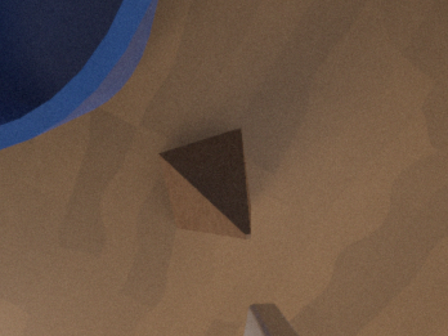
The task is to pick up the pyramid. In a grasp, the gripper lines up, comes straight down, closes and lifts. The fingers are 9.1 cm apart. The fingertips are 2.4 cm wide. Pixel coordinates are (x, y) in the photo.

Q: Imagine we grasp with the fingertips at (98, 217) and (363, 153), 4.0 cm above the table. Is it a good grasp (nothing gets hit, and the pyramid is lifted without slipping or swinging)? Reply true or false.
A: true
